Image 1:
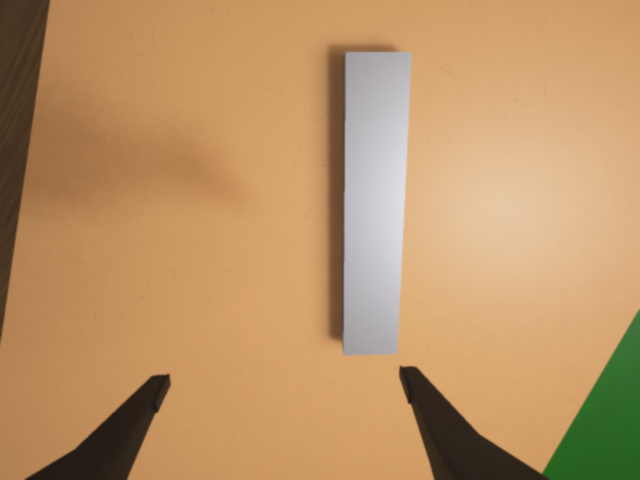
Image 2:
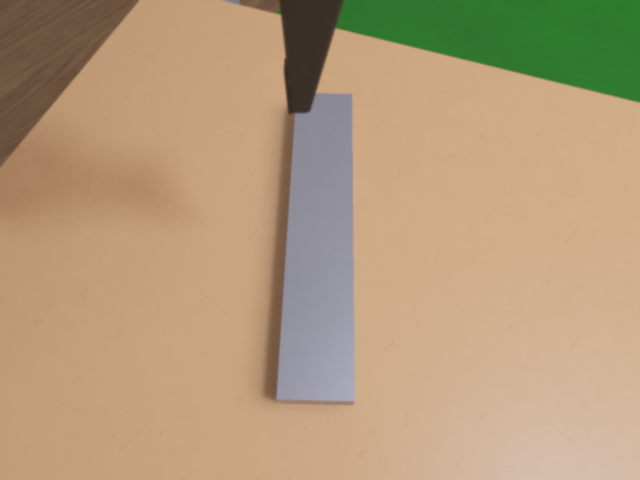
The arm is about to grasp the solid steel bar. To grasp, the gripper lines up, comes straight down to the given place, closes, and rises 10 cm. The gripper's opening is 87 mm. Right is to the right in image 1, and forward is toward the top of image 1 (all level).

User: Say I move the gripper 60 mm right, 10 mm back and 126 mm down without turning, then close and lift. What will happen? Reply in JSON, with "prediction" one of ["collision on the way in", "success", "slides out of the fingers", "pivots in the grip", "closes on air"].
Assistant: {"prediction": "pivots in the grip"}

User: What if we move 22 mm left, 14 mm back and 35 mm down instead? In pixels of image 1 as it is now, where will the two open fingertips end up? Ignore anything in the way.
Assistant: (145, 360) and (334, 353)

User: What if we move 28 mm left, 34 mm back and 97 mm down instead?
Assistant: (175, 333) and (318, 328)

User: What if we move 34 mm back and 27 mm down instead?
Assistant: (194, 408) and (383, 401)

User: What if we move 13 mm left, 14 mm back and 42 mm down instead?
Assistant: (171, 351) and (353, 345)

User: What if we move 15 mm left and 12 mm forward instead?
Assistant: (127, 351) and (361, 344)

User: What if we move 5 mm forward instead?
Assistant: (169, 367) and (399, 359)

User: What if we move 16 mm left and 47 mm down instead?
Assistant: (165, 321) and (347, 315)

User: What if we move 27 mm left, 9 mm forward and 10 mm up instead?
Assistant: (81, 375) and (330, 367)
